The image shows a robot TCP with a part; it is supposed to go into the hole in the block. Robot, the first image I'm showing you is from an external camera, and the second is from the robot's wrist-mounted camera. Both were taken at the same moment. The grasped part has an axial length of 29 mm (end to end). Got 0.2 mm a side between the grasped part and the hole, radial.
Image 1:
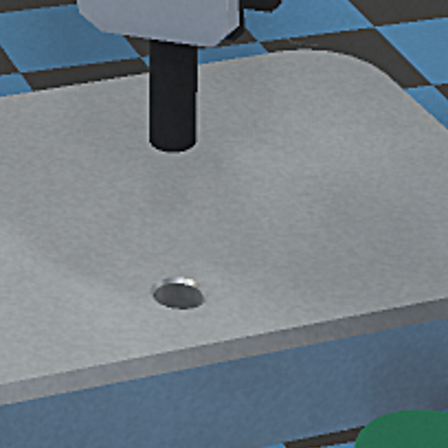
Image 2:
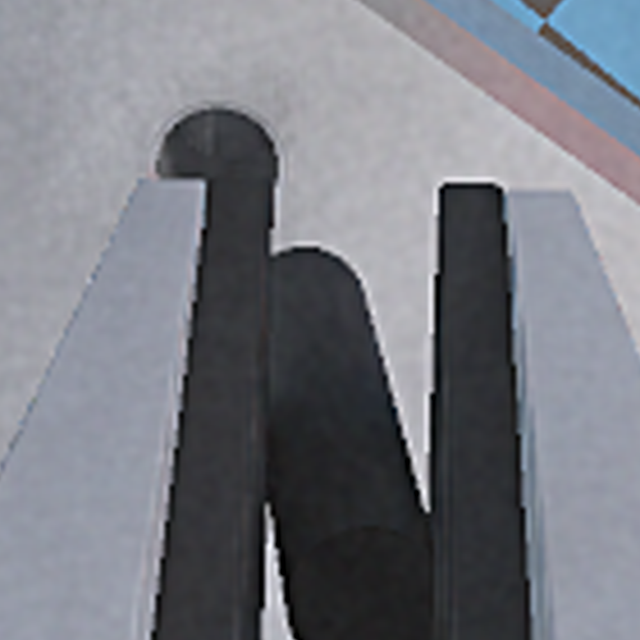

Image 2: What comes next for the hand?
Swing the part's tail end 5° left, pivoting on its tip. Move the part 4.0 mm left. Then push it straight in.
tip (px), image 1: (172, 139)
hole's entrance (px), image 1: (179, 293)
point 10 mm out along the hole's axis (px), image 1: (185, 211)
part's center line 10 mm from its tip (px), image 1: (173, 54)
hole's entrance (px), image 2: (217, 170)
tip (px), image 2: (302, 308)
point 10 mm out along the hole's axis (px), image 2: (205, 231)
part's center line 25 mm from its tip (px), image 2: (356, 558)
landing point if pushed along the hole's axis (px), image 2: (313, 172)
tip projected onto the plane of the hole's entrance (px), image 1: (159, 310)
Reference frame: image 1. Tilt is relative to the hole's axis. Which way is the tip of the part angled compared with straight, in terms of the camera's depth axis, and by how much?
Away from the camera, 4°
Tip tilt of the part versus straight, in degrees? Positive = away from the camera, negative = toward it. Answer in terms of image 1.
+4°
